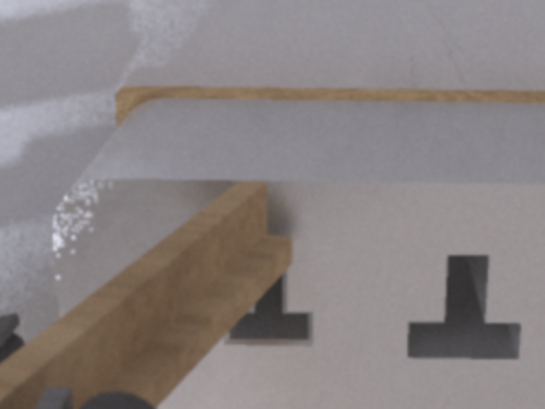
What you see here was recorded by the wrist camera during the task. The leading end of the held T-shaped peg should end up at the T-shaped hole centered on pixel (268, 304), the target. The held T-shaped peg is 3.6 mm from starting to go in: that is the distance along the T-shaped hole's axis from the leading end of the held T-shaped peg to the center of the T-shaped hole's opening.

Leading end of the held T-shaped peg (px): (254, 220)
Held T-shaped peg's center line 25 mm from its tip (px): (182, 283)
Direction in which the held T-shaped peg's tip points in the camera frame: [0.31, -0.31, 0.90]
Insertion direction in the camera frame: [0.02, -0.32, 0.95]
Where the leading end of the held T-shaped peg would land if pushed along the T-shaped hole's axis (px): (255, 212)
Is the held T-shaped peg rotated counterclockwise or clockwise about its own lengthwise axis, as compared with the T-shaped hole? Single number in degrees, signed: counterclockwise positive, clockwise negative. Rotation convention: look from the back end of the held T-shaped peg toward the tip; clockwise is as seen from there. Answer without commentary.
0
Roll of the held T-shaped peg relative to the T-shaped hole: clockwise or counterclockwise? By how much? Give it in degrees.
0 degrees
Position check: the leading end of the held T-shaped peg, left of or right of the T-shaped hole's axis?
Left
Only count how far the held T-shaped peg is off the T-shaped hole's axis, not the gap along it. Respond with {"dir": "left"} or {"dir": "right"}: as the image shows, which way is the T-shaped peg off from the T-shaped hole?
{"dir": "left"}
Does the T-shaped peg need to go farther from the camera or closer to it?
Farther from the camera, by 14.6 mm.
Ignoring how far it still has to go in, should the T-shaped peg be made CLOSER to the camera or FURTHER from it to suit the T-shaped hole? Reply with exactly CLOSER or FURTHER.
FURTHER
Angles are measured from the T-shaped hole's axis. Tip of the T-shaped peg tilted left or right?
Right
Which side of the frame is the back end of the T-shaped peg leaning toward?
Left
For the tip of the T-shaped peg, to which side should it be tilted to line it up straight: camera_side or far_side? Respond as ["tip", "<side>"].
["tip", "far_side"]
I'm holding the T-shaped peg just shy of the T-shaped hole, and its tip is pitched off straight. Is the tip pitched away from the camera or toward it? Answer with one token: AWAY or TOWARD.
TOWARD
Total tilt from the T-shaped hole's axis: 17 degrees
